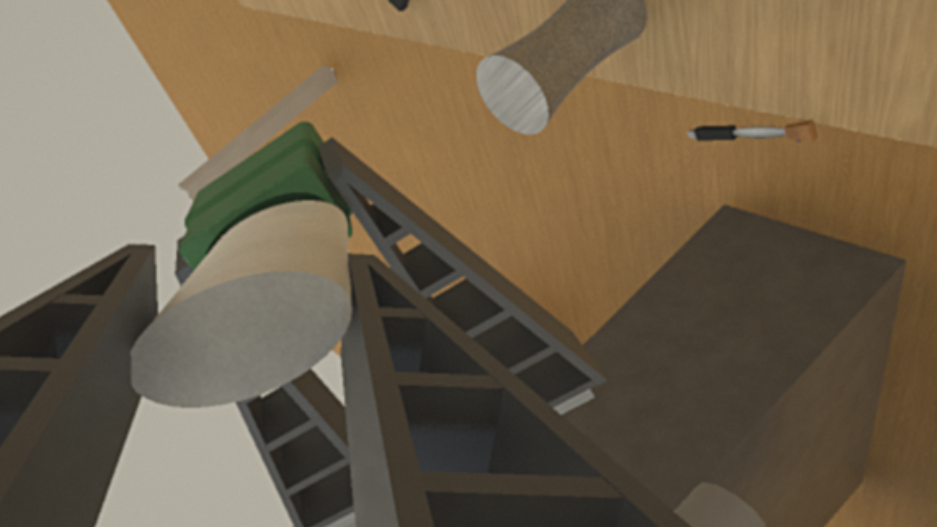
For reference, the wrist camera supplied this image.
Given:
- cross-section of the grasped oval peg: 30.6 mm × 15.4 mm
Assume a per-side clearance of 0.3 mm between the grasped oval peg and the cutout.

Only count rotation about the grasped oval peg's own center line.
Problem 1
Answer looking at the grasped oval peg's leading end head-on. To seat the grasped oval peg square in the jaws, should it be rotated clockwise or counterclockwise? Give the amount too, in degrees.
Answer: counterclockwise, 25°
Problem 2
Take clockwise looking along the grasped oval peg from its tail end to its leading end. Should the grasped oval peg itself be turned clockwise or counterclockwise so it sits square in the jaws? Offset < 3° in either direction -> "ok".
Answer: clockwise
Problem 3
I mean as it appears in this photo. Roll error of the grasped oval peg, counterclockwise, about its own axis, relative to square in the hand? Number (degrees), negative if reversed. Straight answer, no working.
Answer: +25
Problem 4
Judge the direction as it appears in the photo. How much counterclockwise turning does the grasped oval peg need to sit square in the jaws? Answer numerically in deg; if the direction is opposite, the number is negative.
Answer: -25
